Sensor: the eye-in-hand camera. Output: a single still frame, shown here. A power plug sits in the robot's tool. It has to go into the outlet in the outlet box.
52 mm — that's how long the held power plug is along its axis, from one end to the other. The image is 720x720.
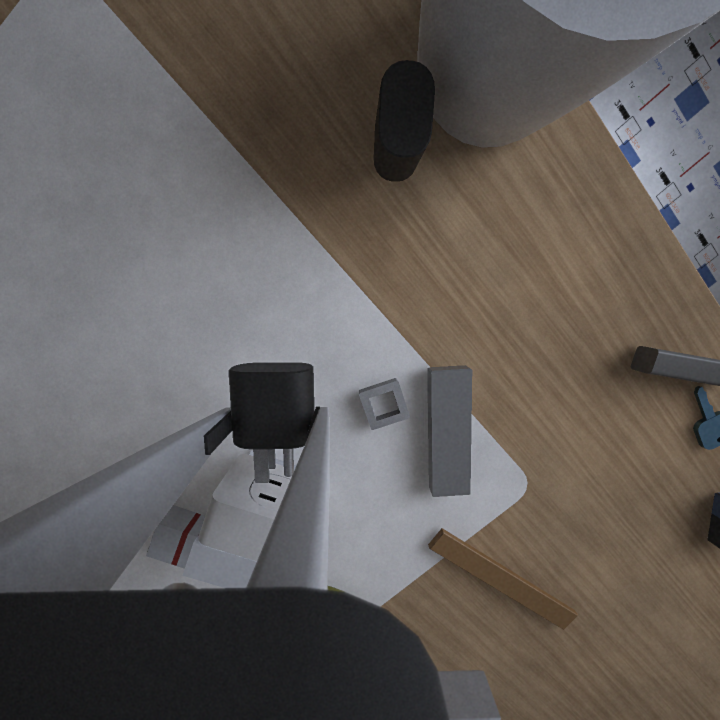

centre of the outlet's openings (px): (280, 492)
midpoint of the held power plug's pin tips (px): (276, 475)
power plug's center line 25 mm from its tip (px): (274, 425)
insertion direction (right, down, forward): [-0.36, 0.91, 0.18]
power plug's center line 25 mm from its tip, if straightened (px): (293, 429)
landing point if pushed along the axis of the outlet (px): (270, 492)

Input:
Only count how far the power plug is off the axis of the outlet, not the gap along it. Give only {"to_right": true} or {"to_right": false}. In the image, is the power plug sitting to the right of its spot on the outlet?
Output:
{"to_right": false}

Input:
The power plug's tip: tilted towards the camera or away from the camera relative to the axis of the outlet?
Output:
towards

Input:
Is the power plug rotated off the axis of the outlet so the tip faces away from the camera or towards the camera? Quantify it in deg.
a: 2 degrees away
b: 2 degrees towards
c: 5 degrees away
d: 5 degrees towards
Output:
b

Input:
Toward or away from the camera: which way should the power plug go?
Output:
Away from the camera

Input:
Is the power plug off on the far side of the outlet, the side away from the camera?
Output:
No

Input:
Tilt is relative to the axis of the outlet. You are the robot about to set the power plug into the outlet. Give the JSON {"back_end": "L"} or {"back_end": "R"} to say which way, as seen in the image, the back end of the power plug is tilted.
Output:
{"back_end": "L"}

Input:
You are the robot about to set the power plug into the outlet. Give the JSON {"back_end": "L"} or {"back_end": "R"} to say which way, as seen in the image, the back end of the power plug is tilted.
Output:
{"back_end": "L"}
